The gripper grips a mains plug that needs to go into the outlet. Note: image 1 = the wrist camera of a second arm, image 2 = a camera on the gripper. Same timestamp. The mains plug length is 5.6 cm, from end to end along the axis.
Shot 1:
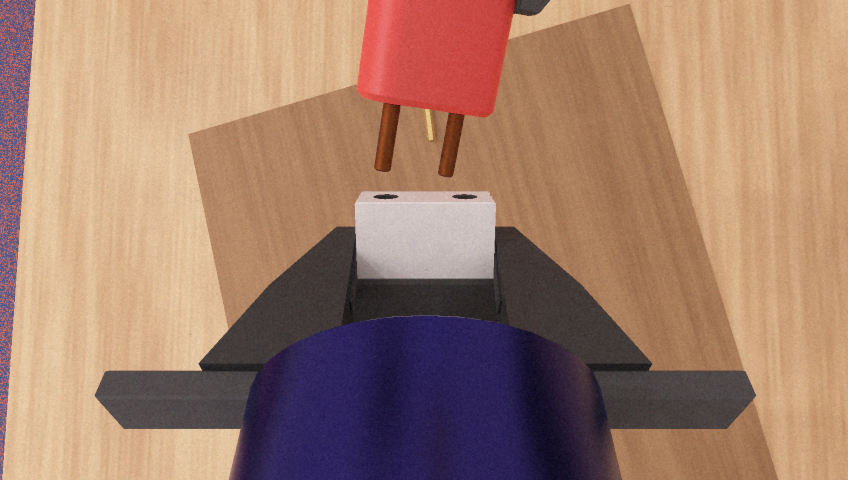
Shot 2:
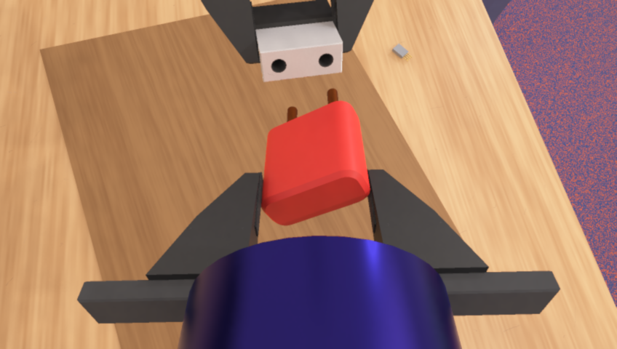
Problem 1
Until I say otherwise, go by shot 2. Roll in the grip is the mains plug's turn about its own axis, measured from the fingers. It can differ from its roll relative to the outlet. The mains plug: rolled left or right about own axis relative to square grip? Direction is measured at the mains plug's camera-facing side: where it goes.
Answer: left
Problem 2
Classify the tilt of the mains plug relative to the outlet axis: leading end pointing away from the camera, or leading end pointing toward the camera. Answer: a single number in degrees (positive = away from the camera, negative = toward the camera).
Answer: 3
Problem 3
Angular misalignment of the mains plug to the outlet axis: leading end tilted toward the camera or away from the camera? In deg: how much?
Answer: away, 3°
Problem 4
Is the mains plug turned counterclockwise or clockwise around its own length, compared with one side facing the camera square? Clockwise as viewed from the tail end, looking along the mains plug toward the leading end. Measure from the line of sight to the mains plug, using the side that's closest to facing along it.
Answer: counterclockwise
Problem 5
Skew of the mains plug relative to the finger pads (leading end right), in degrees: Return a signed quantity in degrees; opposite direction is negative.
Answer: 0
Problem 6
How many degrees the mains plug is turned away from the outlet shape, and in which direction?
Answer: 26° counterclockwise
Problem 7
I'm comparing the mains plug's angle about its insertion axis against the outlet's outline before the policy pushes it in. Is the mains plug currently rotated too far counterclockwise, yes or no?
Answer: Yes.
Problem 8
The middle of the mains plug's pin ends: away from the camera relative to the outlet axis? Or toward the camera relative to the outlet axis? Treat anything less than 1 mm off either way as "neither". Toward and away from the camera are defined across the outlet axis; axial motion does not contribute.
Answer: away
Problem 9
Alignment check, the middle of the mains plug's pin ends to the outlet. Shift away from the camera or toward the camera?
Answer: toward
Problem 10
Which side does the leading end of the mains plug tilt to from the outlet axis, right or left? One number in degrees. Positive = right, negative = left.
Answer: 9
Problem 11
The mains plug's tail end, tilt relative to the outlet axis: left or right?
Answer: left
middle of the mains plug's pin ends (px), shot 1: [414, 173]
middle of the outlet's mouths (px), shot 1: [425, 196]
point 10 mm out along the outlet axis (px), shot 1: [425, 155]
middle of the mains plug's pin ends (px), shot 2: [311, 101]
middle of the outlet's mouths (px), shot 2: [302, 63]
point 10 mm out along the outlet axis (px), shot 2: [307, 76]
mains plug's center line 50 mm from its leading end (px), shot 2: [314, 188]
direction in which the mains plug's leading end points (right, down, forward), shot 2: [-0.01, -0.72, 0.69]
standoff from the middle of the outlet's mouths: 3.0 mm
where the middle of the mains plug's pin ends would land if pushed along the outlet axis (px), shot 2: [310, 97]
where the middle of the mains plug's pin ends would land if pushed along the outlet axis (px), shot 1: [414, 184]
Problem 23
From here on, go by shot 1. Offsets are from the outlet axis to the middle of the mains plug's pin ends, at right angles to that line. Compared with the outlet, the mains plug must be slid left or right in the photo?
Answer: Right
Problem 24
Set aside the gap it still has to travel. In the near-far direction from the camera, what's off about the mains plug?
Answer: It's too far from the camera.
